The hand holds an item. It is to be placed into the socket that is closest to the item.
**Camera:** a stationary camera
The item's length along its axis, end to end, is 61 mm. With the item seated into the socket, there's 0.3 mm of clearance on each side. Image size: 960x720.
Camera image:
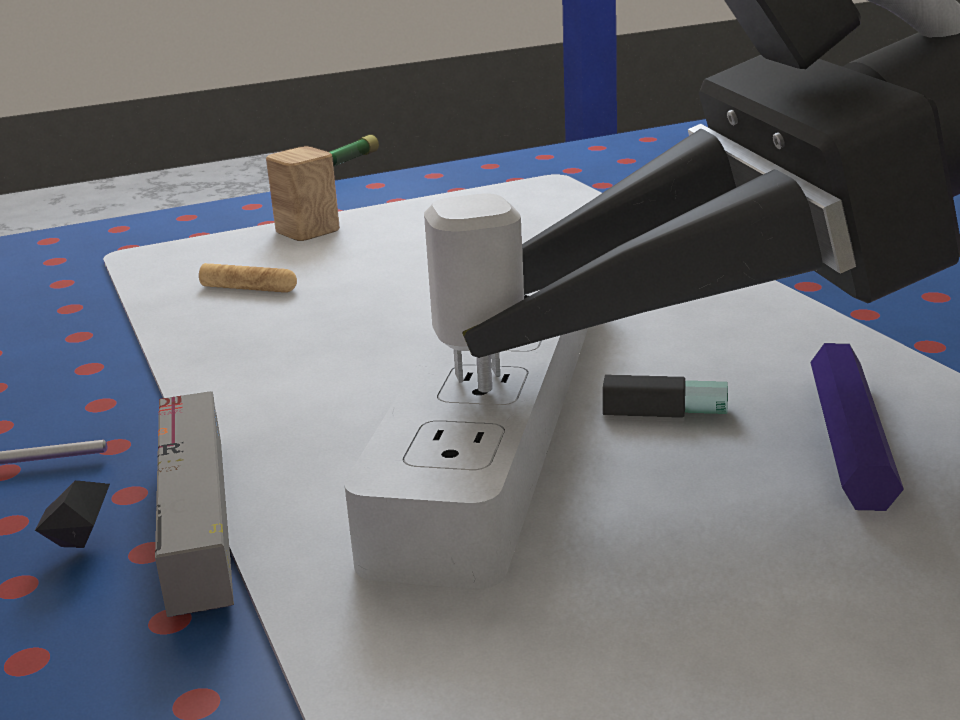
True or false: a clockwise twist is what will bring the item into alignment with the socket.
True
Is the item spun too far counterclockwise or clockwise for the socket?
Counterclockwise
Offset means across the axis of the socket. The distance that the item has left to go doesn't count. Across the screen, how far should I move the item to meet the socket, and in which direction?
0.7 mm to the right
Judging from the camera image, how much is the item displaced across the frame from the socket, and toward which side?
0.7 mm toward the left
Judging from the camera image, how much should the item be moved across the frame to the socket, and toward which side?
0.7 mm toward the right
